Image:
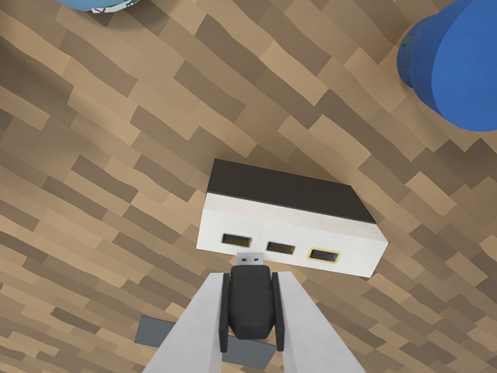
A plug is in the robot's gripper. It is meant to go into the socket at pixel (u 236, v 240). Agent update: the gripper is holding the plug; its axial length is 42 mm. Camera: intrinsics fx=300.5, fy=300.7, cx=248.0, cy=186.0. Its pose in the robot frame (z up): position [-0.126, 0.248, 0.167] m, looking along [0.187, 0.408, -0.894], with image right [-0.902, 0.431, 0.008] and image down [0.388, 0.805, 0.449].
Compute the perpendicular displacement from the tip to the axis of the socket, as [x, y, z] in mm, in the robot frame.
[1.8, -10.3, 0.0]

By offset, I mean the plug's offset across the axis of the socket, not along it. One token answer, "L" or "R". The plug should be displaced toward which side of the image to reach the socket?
L

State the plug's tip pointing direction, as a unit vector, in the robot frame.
[0.03, 0.06, -1.00]

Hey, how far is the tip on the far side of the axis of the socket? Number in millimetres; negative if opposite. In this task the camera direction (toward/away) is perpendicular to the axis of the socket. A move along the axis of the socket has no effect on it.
8.5

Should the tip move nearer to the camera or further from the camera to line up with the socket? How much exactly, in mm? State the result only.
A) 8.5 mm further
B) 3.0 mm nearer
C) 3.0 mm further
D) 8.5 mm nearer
D

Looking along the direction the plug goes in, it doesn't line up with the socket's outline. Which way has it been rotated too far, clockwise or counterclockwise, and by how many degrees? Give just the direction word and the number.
counterclockwise 13

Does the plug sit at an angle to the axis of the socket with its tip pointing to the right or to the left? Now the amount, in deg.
0°

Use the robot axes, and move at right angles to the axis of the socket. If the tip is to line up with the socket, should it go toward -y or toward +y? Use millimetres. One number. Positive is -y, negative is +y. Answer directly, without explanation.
10.3

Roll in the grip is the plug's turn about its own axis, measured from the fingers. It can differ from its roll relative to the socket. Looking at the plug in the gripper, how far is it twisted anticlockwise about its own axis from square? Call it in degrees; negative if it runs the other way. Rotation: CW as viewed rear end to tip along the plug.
-1

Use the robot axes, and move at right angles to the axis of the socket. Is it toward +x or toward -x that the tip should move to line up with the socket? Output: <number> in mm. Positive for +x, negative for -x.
1.8

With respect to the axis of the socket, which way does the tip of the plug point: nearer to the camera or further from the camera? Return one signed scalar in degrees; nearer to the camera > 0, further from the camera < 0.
-4

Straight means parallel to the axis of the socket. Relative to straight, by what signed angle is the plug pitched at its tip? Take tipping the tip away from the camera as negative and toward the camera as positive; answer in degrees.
-4°
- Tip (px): (249, 256)
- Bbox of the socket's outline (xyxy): [221, 233, 251, 247]
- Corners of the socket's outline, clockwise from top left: (223, 233), (251, 238), (249, 247), (221, 242)
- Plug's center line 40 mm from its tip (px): (251, 328)
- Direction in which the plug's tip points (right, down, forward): [-0.01, -0.39, 0.92]
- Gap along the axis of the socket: 0.3 mm
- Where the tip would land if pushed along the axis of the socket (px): (249, 255)
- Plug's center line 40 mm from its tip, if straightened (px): (251, 333)
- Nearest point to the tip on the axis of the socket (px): (236, 240)
